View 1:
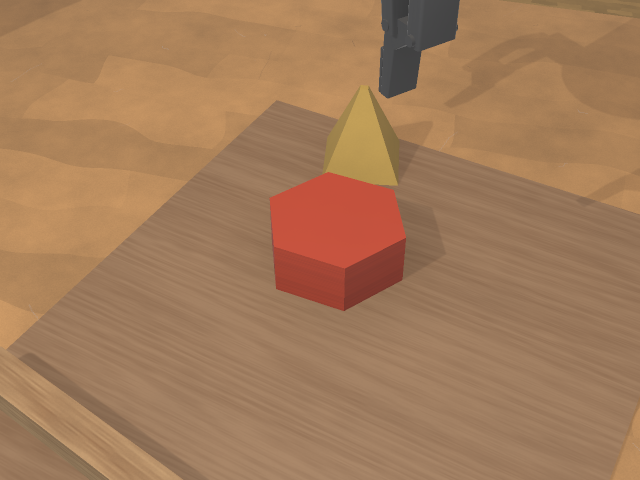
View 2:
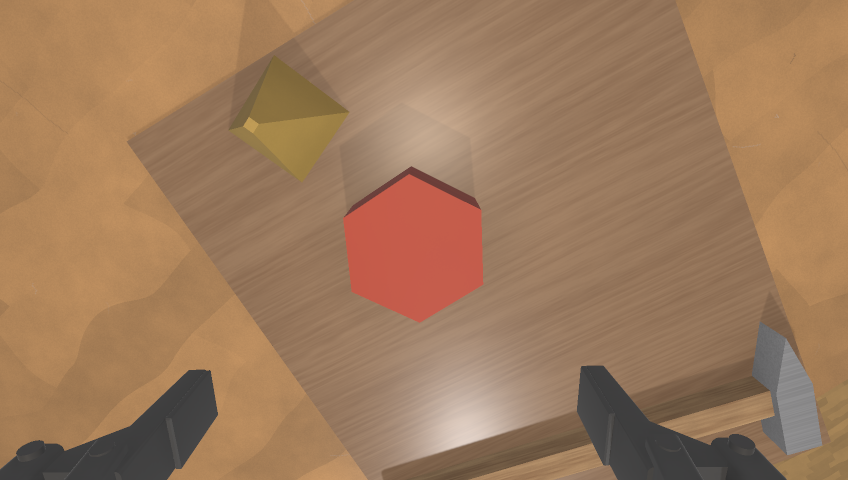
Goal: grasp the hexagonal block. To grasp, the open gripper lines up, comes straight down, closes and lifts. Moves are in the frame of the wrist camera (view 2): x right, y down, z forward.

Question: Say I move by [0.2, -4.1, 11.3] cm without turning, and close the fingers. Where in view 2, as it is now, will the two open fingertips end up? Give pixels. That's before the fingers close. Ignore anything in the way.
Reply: [315, 244] and [510, 242]

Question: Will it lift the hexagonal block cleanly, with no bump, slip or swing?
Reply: Yes.

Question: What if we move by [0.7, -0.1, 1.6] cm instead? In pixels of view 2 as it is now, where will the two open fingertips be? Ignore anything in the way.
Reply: [258, 371] and [582, 368]
